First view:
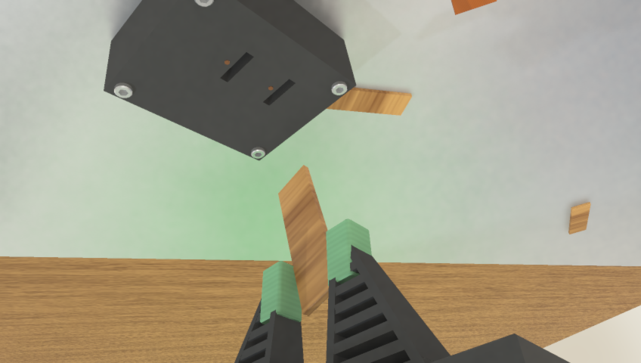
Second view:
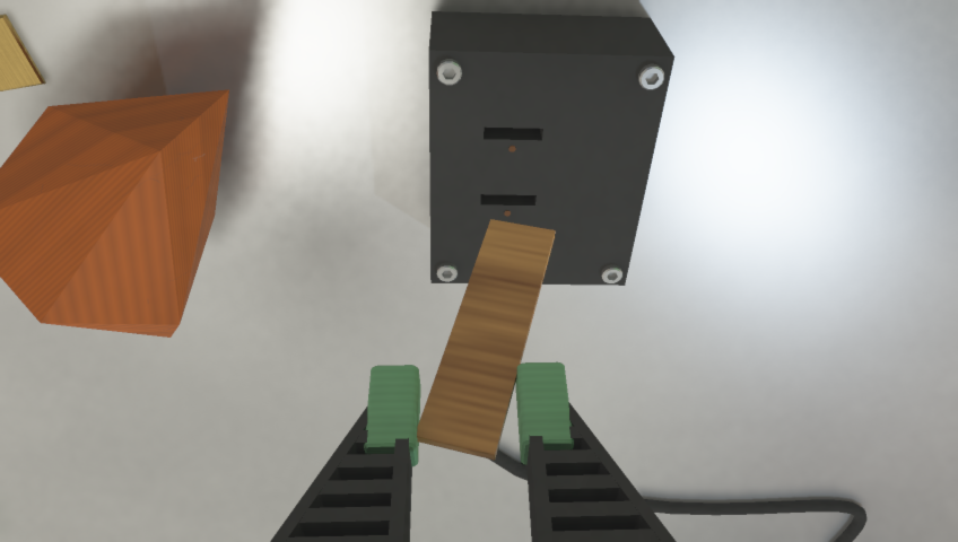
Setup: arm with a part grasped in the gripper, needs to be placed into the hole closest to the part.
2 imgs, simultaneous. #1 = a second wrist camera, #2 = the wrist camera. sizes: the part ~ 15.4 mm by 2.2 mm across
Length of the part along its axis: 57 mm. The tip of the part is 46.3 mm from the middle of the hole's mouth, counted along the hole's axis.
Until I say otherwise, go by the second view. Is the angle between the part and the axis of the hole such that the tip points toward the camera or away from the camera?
Toward

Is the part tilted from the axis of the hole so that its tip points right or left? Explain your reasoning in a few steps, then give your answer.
Tip at (522, 227)
50 mm back along its center line: (465, 413)
If it were straight, that would be at (543, 389)
The difference has a component of 83.0 px left
At about 5.39 px/mm, that's 83.0 / 5.39 = 15.4 mm
Its back end leans asin(15.4 / 50) = 18° that way, so its tip points right
Answer: Right

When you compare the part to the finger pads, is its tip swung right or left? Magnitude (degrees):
Right, 16°

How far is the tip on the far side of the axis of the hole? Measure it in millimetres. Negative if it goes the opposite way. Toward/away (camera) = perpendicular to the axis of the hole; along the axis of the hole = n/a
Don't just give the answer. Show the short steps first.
The second view: tip at (522, 227), hole at (513, 133)
The first view: tip at (292, 180), hole at (279, 92)
Let g be the gap along the axis, d the offset away from the second view's camera, and s the offset to the right in the second view
s ≈ -0.7 mm
In the second view it looks 21.7 mm out along the axis: 0.47 g + 0.88 d = 21.7
In the first view it looks 32.4 mm out along the axis: 0.71 g - 0.43 d + 0.56 s = 32.4
Solving: g = 46.2 mm, d = 0.0 mm
Answer: 0.0

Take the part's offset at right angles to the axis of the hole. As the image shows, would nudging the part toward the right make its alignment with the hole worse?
No

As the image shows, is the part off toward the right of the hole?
No
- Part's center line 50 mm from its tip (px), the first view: (318, 279)
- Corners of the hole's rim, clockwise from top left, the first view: (262, 102), (289, 78), (295, 83), (269, 105)
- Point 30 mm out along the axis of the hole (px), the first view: (286, 147)
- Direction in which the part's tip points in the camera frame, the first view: [-0.19, -0.57, 0.80]
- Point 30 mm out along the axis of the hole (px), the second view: (520, 190)
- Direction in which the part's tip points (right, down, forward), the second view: [0.26, -0.75, 0.61]
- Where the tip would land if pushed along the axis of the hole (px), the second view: (510, 133)
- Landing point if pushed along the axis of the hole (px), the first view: (280, 91)
